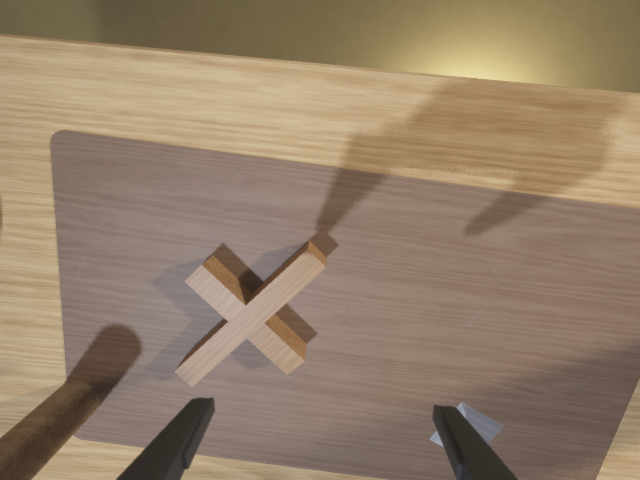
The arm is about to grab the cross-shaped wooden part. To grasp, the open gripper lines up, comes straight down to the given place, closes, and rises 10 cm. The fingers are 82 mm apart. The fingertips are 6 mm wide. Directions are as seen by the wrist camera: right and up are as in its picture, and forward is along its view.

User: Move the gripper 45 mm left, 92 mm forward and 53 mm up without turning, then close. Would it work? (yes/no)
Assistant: no

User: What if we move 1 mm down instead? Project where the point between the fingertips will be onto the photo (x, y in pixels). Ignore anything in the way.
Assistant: (323, 410)

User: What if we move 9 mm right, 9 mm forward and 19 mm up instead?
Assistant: (344, 348)

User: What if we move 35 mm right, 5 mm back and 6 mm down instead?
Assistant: (419, 429)

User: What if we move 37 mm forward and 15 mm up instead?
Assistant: (322, 337)
